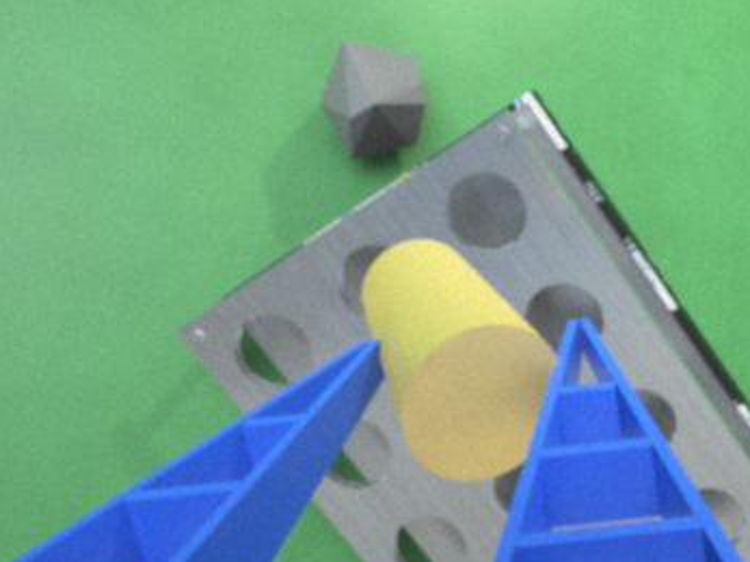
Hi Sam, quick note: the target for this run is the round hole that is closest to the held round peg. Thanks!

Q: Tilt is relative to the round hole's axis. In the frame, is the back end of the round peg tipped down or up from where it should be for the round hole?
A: up

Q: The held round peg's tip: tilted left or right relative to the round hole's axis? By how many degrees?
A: 29° left
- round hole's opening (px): (485, 212)
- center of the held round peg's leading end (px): (417, 289)
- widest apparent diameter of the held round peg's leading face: 110 px
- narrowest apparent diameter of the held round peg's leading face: 97 px
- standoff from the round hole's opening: 81.3 mm
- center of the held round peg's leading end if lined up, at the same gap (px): (376, 298)
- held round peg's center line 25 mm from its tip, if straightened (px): (364, 336)
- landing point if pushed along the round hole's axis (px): (513, 206)
